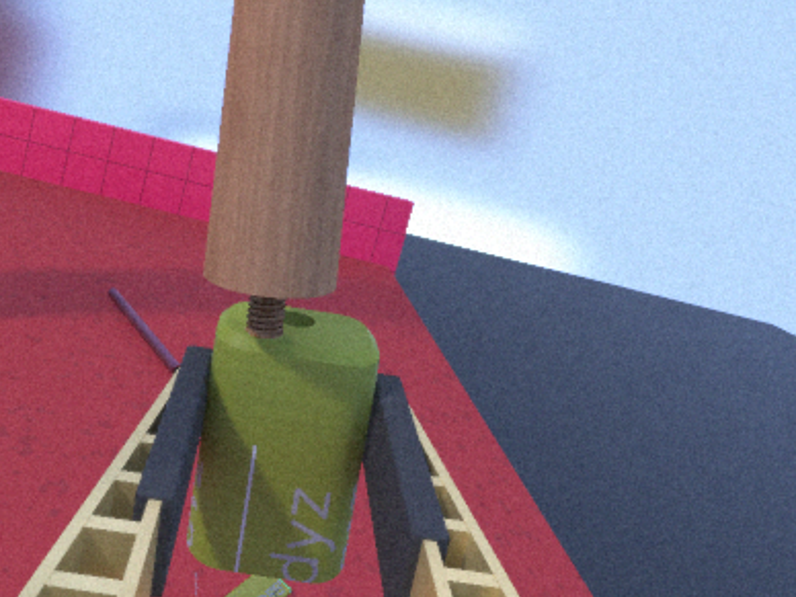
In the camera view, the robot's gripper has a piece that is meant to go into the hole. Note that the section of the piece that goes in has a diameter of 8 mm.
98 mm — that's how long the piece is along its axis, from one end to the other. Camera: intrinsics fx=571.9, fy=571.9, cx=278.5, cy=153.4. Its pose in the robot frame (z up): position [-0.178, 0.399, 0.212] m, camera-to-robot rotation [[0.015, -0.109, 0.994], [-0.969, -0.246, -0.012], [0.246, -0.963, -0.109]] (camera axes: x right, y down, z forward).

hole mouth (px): (296, 319)
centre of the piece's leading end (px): (264, 331)
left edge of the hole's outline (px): (277, 316)
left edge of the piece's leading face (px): (245, 329)
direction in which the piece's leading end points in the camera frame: [-0.11, 0.99, 0.04]
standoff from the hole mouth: 2.4 mm
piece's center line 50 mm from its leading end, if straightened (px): (301, 87)
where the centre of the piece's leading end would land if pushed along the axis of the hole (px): (262, 343)
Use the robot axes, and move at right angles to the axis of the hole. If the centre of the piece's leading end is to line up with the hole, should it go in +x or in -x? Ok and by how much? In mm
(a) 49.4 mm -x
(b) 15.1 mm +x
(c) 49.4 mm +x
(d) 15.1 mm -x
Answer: b
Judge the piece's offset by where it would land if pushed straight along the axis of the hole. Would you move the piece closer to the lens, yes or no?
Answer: No
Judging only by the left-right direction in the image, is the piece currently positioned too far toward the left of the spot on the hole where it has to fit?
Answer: Yes
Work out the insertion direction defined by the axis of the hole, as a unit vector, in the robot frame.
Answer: [0.00, -0.10, -0.99]
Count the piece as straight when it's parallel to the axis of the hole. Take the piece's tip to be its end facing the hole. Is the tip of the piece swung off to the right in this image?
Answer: Yes.
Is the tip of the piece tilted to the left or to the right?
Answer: The tip is tilted to the right.
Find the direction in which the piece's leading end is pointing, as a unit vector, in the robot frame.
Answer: [-0.07, -0.14, -0.99]
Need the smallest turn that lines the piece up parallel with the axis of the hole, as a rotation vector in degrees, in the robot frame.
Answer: [2, -4, 0]
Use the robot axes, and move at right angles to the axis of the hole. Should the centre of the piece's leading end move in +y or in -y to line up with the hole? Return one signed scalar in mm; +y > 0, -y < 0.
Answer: -7.2
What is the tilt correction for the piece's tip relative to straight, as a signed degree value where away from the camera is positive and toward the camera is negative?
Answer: +3.6°
